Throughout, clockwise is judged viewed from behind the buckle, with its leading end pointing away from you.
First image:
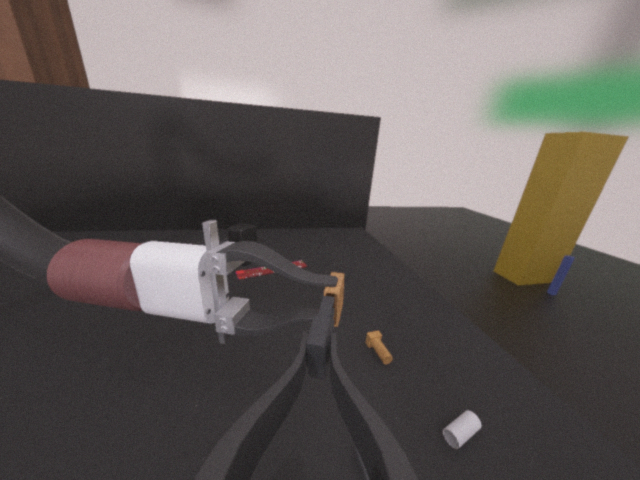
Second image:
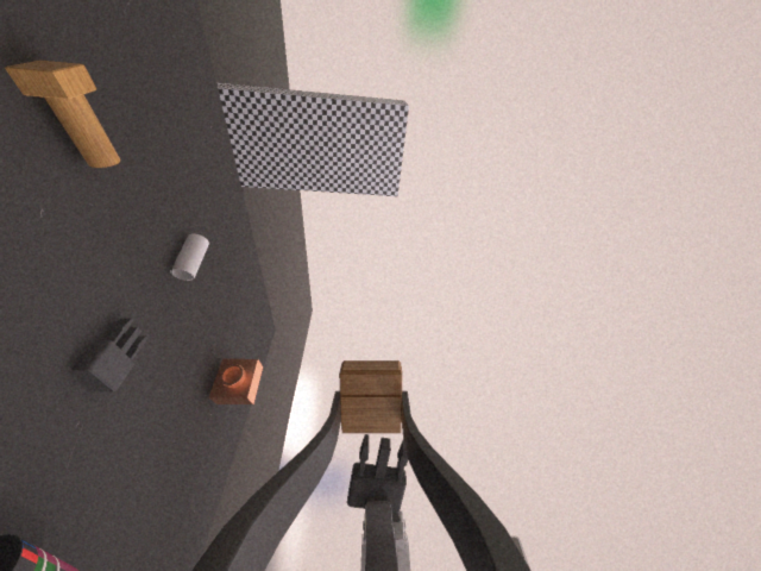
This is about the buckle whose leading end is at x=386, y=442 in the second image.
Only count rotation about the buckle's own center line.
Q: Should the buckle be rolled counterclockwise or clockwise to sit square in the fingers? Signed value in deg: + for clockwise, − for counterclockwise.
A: 2

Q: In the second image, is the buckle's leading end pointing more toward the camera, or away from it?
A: Toward
